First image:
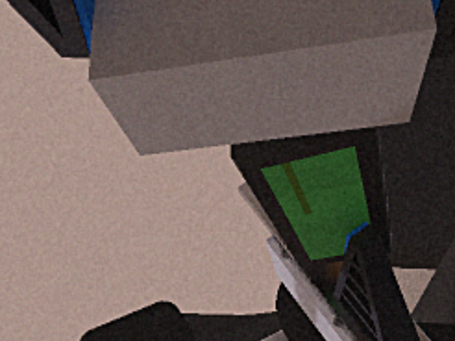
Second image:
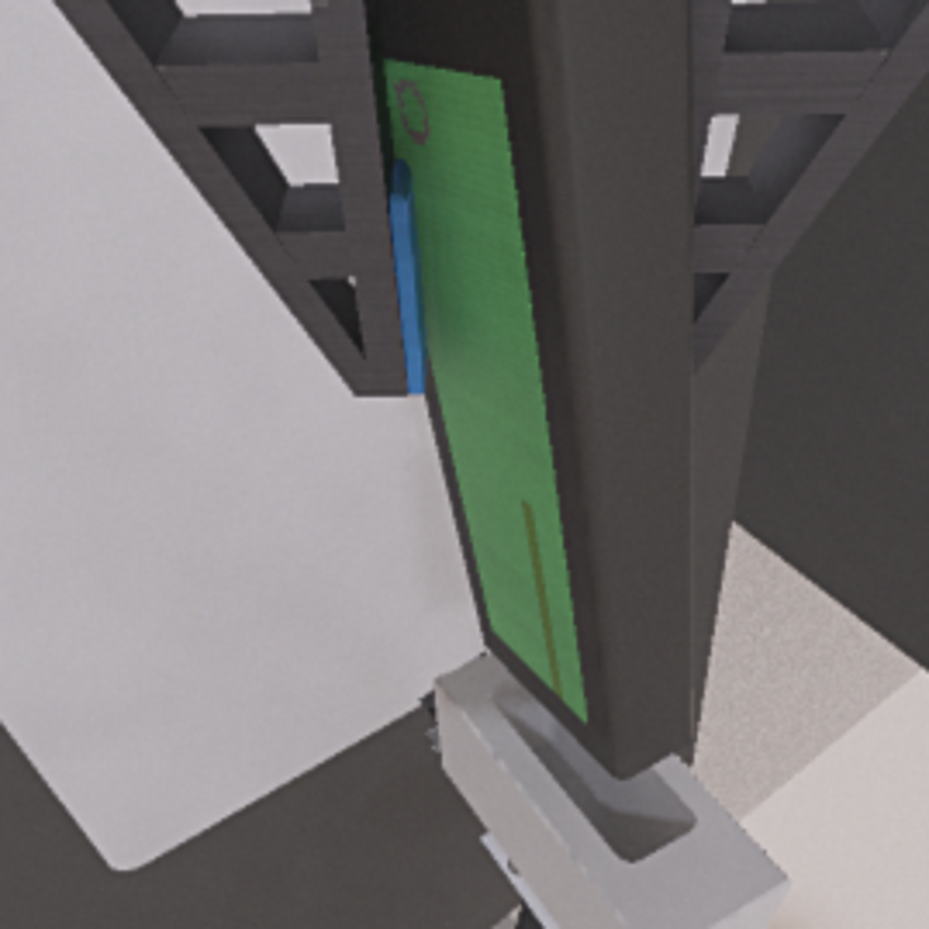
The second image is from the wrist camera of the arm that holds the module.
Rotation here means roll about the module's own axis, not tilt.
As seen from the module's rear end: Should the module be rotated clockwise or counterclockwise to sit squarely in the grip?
Clockwise

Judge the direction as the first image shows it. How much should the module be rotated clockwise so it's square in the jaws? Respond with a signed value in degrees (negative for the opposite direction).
-30

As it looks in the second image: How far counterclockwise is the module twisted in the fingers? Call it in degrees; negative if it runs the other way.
30

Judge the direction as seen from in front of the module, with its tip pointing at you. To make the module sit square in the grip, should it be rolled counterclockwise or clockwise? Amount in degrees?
Counterclockwise, 30°

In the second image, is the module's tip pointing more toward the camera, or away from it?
Away

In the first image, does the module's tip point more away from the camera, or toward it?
Toward
